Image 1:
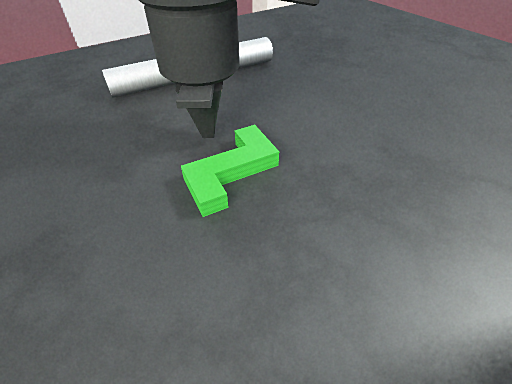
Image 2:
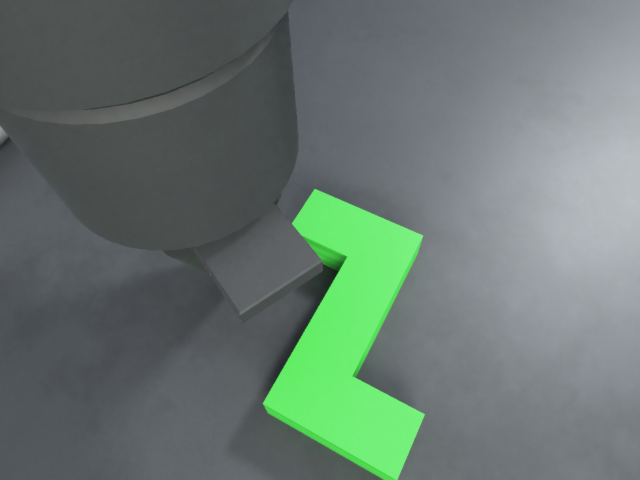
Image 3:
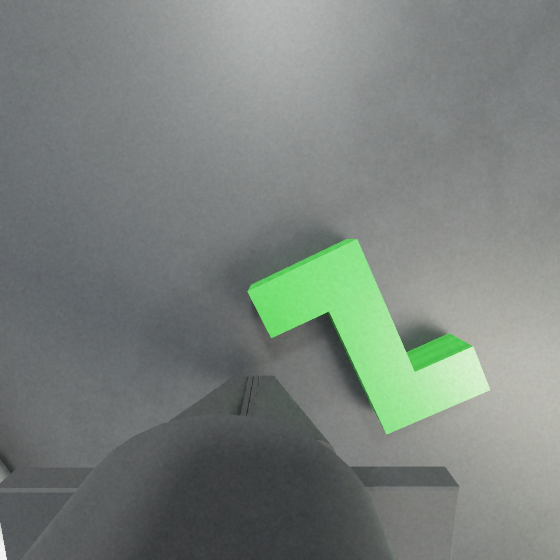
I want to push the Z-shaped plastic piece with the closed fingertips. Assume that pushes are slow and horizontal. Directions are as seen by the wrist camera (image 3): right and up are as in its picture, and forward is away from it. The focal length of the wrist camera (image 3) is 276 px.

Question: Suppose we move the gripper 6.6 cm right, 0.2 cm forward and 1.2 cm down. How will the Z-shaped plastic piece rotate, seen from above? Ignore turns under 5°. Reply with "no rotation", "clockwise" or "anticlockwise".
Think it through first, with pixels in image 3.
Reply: The push goes from [253, 386] to [410, 414].
In image 3, it goes mostly right.
The center of mass is at [366, 335].
The push's line passes below the center of mass.
Pushing right, below the center of mass, turns it counterclockwise.
Answer: anticlockwise

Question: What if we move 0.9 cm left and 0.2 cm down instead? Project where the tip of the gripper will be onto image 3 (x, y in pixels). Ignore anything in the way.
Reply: [233, 391]

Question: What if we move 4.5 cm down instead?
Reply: [253, 494]
